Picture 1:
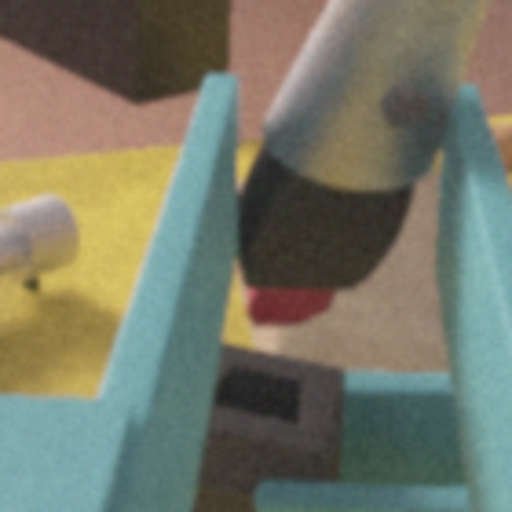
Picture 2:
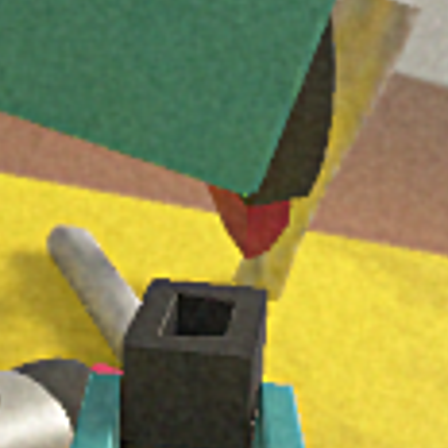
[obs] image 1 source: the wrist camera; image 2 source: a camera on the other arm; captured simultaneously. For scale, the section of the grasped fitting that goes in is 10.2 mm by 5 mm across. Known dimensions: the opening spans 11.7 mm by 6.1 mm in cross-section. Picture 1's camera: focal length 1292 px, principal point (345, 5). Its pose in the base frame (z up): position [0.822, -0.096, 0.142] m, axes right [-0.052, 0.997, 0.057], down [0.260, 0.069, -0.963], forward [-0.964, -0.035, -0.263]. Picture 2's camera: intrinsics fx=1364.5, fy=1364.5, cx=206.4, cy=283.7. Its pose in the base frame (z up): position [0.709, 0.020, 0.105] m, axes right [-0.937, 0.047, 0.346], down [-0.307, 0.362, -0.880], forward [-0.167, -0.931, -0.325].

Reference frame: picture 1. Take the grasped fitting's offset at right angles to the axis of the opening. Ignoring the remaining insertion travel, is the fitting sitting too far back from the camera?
Yes.
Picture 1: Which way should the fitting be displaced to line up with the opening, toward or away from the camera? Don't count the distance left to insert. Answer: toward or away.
toward
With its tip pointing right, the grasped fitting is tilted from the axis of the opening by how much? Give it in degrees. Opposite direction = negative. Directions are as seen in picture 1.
-16
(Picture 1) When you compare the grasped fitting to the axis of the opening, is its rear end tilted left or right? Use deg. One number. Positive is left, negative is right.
-16
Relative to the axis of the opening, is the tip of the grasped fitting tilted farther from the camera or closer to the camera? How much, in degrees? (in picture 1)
farther, 4 deg
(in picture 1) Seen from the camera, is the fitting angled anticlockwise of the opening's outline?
Yes
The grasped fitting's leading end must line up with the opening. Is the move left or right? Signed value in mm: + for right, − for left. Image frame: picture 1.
-1.5
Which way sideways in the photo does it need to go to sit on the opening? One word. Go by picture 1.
left
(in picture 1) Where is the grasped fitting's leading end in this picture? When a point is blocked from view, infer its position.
(273, 317)
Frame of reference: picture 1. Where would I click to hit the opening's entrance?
(259, 392)
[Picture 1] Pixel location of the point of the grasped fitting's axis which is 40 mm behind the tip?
(383, 69)
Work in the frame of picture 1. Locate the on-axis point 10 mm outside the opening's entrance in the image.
(259, 334)
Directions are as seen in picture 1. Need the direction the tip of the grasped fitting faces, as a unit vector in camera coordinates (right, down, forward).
[-0.31, 0.77, 0.56]
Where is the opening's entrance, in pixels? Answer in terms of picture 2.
(199, 314)
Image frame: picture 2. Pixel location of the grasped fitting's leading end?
(247, 242)
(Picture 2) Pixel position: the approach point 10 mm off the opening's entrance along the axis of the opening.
(203, 221)
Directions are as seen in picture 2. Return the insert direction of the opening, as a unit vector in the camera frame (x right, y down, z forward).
[-0.05, 0.93, 0.36]
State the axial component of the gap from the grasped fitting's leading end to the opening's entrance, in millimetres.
8.3 mm
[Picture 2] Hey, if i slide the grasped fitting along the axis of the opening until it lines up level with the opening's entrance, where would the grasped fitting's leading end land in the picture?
(242, 319)
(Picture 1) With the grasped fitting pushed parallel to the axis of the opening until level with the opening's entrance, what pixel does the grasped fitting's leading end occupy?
(272, 365)
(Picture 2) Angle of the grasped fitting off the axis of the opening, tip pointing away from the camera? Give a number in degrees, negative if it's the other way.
16
